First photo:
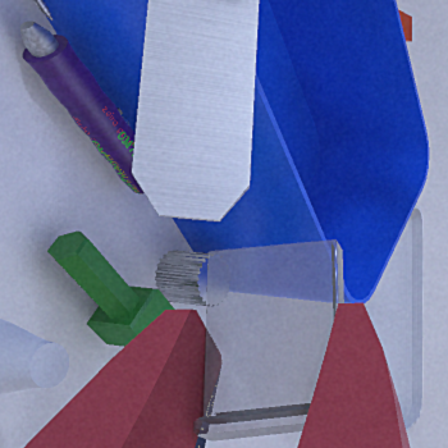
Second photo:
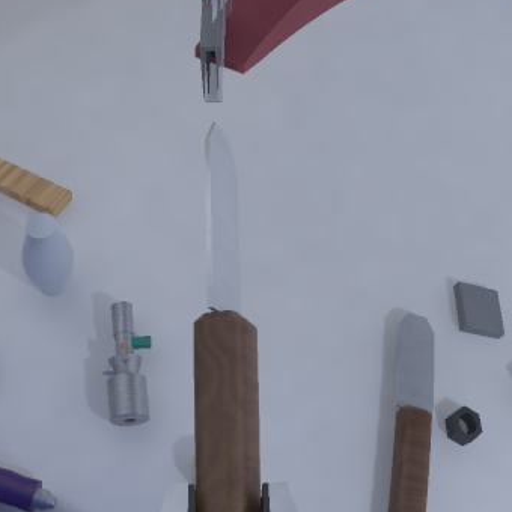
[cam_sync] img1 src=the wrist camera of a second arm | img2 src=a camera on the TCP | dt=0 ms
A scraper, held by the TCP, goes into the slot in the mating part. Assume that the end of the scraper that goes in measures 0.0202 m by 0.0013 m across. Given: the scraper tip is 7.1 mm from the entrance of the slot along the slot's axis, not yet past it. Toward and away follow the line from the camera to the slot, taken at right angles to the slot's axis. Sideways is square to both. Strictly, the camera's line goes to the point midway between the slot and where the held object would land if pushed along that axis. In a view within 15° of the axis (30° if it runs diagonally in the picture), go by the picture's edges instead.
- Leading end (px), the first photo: (189, 218)
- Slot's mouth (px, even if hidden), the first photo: (276, 249)
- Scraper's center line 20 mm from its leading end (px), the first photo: (196, 124)
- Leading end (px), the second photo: (221, 131)
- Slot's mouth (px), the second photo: (211, 77)
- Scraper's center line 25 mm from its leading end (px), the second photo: (223, 214)
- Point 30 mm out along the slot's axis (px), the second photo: (207, 183)
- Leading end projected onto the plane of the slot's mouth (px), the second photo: (222, 110)
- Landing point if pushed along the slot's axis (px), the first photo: (188, 252)
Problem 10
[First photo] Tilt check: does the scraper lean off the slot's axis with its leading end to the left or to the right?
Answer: Left
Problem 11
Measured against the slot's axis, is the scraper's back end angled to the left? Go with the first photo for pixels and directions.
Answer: No
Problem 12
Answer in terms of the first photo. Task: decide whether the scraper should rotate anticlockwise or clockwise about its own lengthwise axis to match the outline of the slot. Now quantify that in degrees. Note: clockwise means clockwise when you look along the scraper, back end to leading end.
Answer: 20° clockwise
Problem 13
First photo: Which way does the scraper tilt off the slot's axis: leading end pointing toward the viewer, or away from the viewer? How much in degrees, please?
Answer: 4° away
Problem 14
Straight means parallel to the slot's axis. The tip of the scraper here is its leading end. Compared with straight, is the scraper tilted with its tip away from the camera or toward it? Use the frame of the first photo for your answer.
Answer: It's tilted with its tip away from the camera.
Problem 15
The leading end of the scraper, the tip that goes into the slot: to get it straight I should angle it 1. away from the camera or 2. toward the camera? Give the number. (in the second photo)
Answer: 2
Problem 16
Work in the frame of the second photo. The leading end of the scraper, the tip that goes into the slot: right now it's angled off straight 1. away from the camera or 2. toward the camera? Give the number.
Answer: 1
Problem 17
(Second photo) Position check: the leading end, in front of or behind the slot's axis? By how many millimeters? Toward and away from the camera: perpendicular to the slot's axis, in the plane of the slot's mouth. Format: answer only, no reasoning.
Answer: 15.3 mm behind
